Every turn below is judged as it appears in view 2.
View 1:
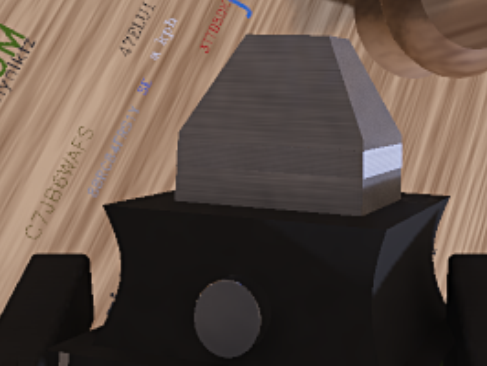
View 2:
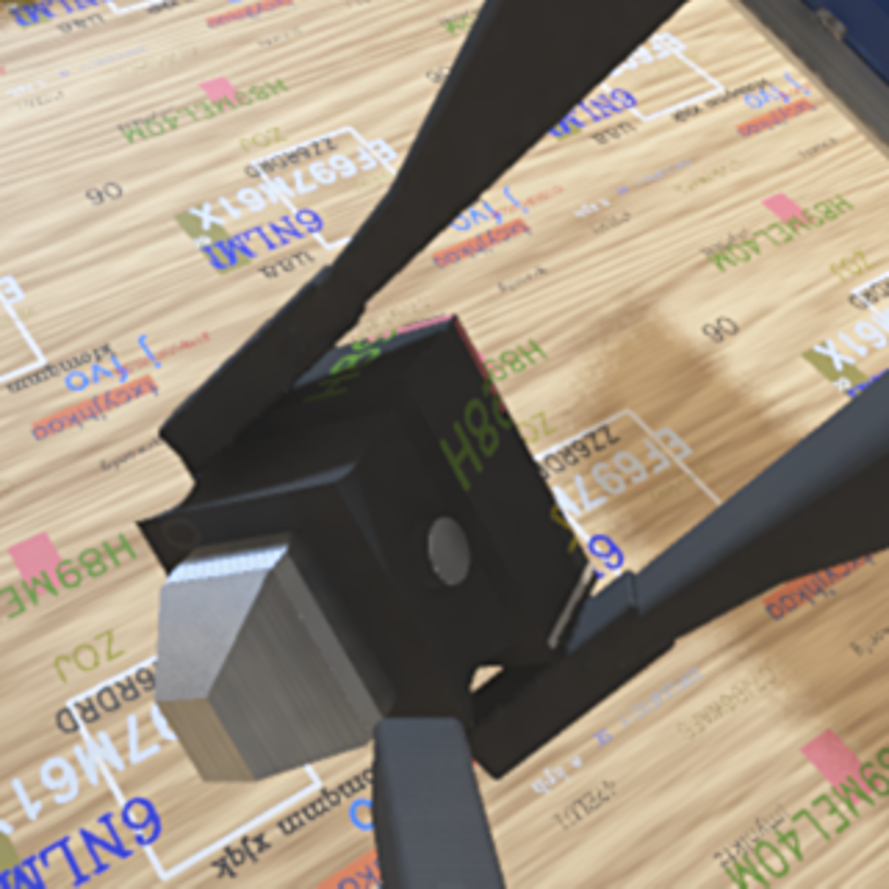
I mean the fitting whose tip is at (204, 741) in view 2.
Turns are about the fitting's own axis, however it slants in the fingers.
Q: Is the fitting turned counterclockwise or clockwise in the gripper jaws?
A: Clockwise
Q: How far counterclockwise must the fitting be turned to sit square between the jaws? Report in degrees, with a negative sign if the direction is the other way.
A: 19
